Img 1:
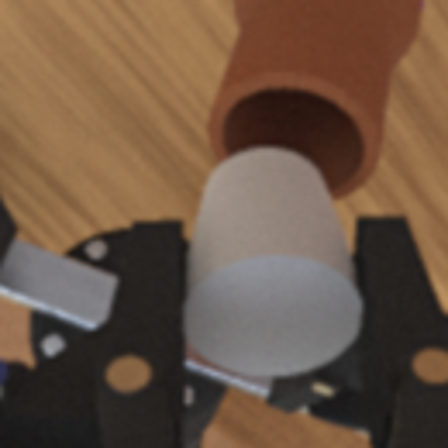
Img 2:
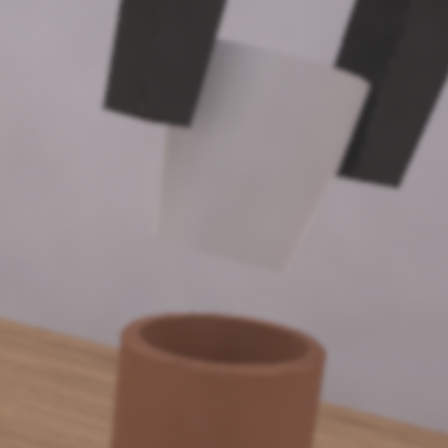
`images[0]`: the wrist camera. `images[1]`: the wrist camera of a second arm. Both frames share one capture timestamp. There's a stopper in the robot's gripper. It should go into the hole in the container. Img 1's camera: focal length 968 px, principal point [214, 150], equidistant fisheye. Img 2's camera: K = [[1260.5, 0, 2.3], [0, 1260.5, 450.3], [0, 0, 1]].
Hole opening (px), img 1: [292, 144]
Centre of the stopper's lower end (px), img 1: [264, 195]
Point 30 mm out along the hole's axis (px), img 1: [252, 300]
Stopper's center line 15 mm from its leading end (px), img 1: [269, 271]
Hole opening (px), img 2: [222, 339]
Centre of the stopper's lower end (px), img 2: [219, 254]
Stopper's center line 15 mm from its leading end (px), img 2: [255, 134]
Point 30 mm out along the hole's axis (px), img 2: [252, 97]
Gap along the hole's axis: 11 mm
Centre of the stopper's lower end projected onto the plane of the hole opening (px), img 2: [208, 340]
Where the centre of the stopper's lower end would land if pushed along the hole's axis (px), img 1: [279, 143]
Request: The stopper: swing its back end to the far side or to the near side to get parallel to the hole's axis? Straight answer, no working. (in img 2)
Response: Near side
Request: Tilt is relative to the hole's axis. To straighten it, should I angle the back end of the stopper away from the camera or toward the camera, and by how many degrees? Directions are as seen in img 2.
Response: Toward the camera, 10 degrees
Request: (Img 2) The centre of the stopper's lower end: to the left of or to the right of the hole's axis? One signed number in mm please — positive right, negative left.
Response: -2
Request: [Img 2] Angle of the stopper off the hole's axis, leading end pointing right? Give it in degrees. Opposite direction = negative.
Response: -10
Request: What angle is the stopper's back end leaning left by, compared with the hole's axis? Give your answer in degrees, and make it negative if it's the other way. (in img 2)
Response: -10
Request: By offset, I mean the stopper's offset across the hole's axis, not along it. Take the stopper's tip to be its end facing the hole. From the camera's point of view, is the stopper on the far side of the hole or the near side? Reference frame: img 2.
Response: The near side
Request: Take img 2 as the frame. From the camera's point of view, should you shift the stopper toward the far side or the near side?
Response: The far side
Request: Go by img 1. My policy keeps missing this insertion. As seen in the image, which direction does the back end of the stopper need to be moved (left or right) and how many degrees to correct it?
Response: Left, 12 degrees
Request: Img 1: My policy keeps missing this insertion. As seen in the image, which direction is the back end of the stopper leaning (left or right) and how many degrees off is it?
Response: Right, 12 degrees
